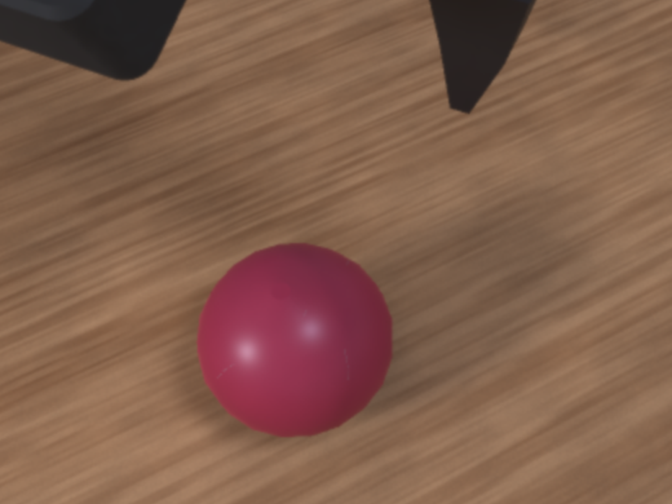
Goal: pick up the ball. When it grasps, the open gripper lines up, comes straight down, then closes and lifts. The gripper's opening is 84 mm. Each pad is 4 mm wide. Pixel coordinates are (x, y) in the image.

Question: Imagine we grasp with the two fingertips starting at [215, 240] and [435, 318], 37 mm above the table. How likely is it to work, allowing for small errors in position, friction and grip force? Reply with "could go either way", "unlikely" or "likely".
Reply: unlikely
